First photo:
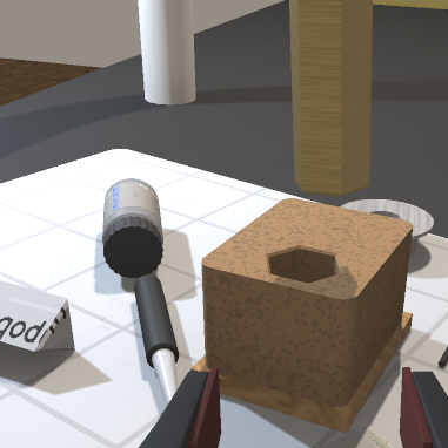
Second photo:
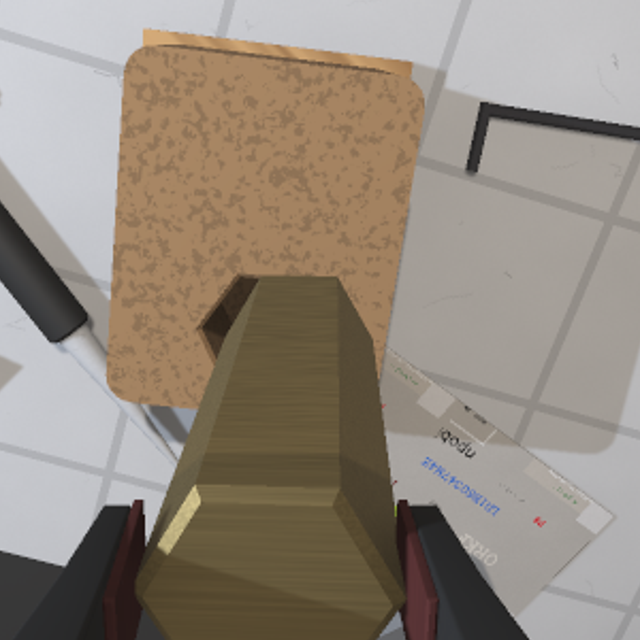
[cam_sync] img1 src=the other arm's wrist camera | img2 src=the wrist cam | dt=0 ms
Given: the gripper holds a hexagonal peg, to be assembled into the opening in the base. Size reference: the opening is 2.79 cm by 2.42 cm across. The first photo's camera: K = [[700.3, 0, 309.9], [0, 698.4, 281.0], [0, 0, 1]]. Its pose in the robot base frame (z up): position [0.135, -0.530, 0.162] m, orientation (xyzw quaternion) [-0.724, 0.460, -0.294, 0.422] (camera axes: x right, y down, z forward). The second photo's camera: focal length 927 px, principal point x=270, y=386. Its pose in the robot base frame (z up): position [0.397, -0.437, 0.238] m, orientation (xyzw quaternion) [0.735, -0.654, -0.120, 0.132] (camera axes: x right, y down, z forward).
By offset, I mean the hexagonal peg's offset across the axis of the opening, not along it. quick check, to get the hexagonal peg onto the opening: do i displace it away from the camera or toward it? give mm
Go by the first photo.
toward the camera, 6.7 mm
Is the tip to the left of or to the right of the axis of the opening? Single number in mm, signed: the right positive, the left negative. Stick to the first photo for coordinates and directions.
+8.1
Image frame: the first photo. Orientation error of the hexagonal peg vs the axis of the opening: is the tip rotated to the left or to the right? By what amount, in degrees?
right, 3°
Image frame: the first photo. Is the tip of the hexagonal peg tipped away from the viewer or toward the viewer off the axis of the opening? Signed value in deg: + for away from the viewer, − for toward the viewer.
-1
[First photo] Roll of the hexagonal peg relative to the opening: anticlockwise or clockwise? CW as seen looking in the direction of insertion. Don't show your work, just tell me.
anticlockwise
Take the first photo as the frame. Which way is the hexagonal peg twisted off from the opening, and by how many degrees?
Counterclockwise, 7°
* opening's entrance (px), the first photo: x=304, y=263
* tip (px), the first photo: x=331, y=185
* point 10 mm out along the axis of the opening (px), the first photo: x=305, y=237
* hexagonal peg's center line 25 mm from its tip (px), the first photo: x=330, y=112
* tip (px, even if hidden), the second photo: x=299, y=336
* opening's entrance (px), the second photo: x=266, y=336
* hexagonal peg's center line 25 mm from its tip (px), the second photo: x=293, y=383
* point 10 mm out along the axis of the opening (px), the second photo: x=266, y=351
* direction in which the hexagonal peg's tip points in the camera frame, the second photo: [0.06, -0.34, 0.94]
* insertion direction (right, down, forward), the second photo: [0.00, -0.35, 0.94]
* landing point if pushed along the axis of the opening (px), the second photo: x=295, y=297
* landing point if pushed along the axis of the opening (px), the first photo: x=327, y=255
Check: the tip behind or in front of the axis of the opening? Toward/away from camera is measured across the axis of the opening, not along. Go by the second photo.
in front
